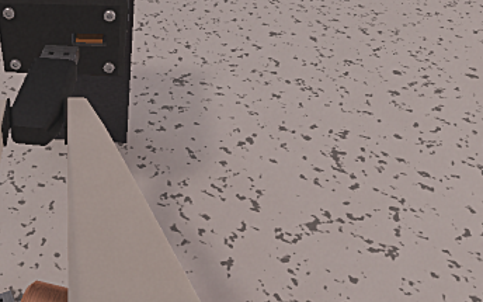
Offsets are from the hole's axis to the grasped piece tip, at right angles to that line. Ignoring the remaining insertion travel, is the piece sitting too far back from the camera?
Yes.

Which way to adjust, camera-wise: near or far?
Near.

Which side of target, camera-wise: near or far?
Far.

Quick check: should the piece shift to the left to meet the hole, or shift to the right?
It should shift to the right.

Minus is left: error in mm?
-8.3 mm

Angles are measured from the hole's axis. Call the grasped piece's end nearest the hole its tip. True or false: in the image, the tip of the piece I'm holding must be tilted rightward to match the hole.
False

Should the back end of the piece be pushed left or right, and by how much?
Right, 4°

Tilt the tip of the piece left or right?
Left
